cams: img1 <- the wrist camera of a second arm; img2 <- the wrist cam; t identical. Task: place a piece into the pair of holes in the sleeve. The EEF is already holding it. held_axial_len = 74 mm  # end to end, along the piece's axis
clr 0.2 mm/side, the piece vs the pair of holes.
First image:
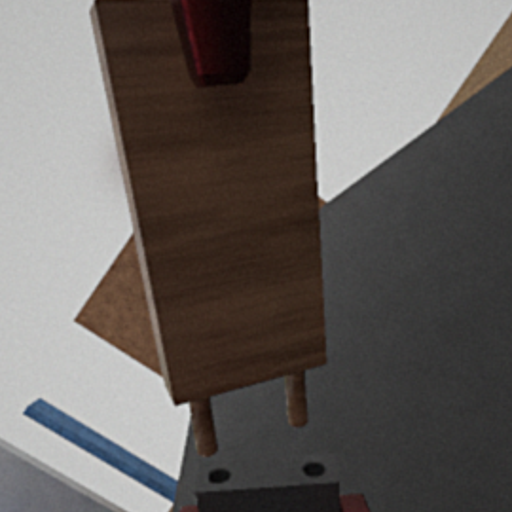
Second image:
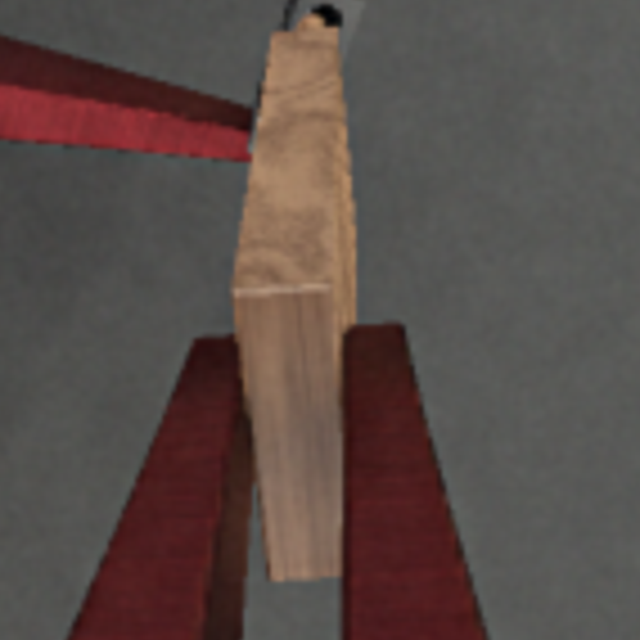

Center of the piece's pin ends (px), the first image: (254, 437)
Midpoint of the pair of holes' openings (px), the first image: (266, 471)
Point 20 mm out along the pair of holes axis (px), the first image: (255, 386)
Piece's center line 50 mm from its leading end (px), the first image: (222, 178)
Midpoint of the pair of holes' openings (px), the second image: (304, 78)
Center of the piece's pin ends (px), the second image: (317, 91)
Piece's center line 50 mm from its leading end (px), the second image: (306, 285)
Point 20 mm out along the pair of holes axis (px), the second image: (299, 136)
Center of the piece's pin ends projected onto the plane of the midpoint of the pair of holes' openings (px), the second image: (318, 71)
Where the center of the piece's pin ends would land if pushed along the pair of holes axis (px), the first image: (258, 467)
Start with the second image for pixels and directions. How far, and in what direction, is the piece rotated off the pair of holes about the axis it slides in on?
23 degrees counterclockwise
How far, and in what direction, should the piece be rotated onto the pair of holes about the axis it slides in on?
23 degrees clockwise
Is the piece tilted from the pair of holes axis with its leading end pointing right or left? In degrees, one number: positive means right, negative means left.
0
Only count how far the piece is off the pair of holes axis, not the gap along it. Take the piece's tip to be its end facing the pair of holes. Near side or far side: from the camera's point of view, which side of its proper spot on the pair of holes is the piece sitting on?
Near side
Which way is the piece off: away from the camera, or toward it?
toward
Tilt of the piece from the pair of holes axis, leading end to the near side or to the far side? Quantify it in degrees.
0 degrees
